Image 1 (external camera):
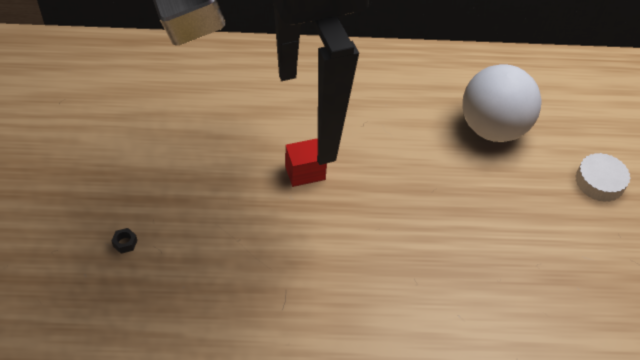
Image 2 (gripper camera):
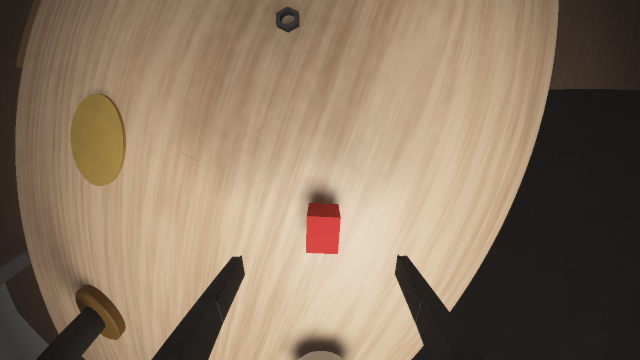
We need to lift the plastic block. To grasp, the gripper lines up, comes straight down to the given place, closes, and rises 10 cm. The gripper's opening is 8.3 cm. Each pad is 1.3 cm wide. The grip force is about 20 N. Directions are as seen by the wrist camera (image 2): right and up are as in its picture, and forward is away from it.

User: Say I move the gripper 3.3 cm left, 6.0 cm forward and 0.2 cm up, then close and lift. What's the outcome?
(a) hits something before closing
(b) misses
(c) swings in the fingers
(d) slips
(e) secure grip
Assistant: a
